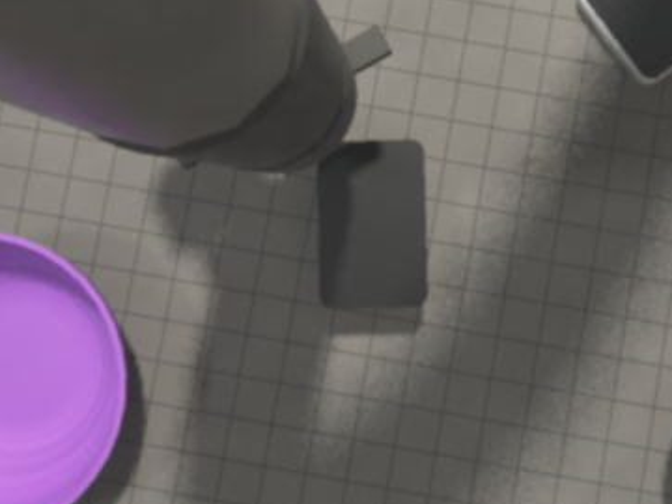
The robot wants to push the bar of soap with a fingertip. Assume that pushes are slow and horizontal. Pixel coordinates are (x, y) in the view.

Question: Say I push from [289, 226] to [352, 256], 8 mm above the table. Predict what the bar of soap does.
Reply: It slides, and turns counterclockwise by about 25° (seen from above).
